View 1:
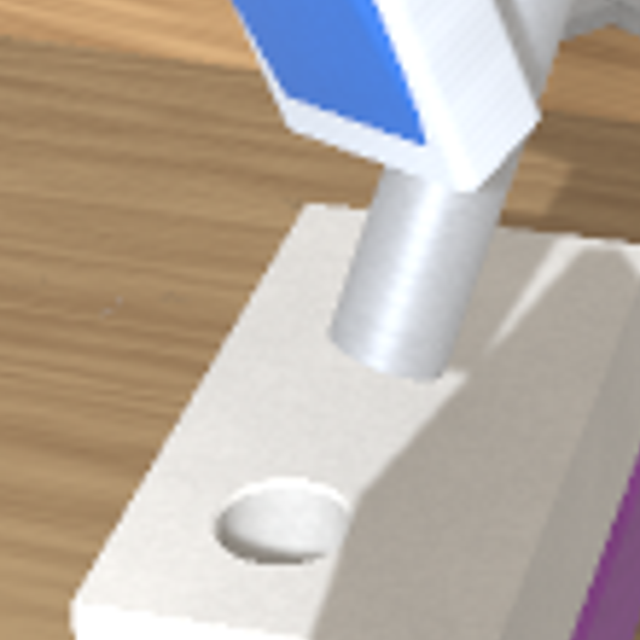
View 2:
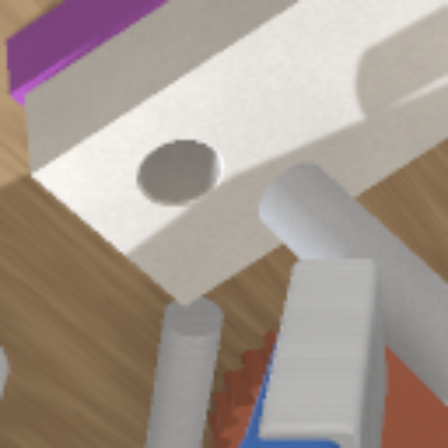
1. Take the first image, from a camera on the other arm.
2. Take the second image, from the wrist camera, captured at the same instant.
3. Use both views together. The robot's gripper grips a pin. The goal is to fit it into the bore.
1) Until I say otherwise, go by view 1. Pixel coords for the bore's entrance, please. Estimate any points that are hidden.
x=282, y=521
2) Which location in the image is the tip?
x=386, y=352
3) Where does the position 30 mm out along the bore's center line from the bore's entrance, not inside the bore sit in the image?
x=269, y=180
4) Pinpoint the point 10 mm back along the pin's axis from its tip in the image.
x=426, y=235
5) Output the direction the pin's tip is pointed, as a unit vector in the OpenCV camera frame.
[-0.31, 0.94, 0.13]
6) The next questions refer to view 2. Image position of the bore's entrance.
x=181, y=173
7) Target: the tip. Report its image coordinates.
x=291, y=194
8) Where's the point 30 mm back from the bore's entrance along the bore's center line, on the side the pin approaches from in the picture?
x=221, y=343
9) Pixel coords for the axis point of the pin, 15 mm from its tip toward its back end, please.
x=366, y=265
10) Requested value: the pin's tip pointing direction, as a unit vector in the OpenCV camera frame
[-0.68, -0.51, 0.53]
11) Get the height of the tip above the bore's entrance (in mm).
9
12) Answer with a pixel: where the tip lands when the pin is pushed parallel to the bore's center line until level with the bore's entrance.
x=276, y=151
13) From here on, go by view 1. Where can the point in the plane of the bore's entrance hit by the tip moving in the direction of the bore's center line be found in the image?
x=389, y=449
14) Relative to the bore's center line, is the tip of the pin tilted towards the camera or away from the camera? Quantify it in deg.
13 degrees towards
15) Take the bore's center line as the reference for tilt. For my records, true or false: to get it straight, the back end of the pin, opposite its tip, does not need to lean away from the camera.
True
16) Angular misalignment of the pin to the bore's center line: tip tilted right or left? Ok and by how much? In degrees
20 degrees left
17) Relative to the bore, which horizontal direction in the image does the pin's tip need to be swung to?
Right
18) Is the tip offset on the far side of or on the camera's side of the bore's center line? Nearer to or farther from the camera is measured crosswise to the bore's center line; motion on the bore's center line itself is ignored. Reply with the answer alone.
far side
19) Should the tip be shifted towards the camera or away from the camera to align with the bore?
towards
